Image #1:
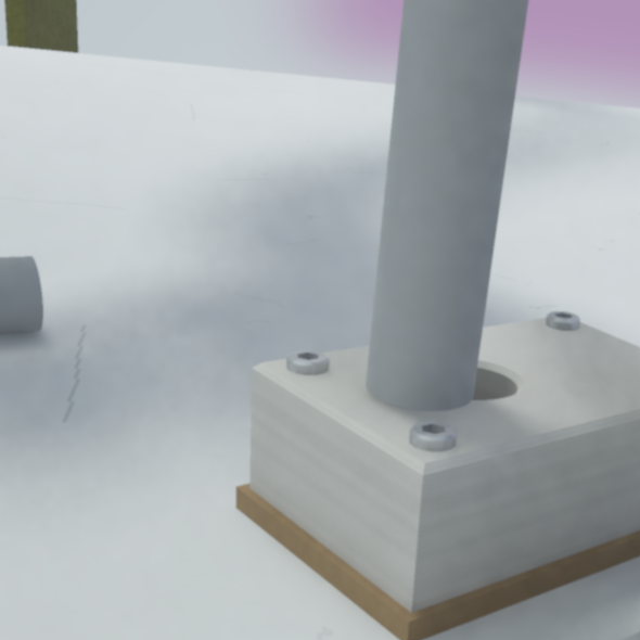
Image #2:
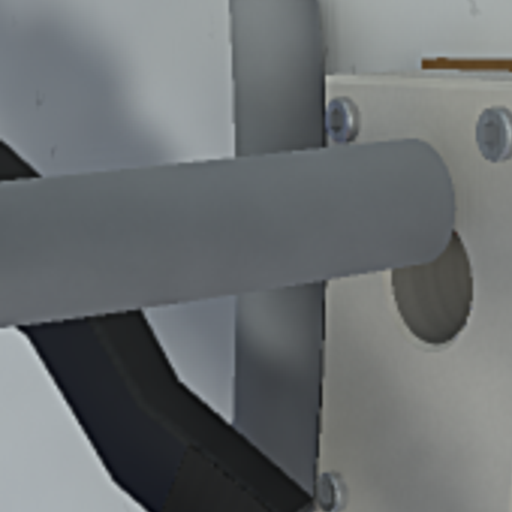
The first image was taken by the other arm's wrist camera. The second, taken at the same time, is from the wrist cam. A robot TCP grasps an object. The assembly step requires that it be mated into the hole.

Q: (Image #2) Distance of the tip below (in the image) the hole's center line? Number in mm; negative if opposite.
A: -9

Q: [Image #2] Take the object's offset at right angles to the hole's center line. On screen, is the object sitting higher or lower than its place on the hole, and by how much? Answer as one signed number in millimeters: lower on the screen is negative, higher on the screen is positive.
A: +9 mm

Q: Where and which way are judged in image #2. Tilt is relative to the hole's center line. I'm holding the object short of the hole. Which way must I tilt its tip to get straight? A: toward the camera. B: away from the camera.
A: B

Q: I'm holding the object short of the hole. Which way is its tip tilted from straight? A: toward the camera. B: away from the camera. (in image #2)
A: A
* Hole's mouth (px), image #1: [465, 378]
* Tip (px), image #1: [419, 389]
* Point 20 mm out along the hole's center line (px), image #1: [478, 241]
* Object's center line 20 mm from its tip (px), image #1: [436, 247]
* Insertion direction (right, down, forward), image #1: [-0.12, 0.92, 0.37]
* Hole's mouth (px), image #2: [425, 281]
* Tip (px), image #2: [416, 201]
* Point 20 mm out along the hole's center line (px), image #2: [293, 303]
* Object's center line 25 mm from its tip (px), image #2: [241, 225]
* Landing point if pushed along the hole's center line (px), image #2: [419, 200]
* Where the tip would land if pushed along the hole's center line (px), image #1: [419, 392]

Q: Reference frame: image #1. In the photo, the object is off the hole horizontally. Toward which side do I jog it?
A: The right side

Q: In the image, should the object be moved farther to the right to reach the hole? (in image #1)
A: Yes
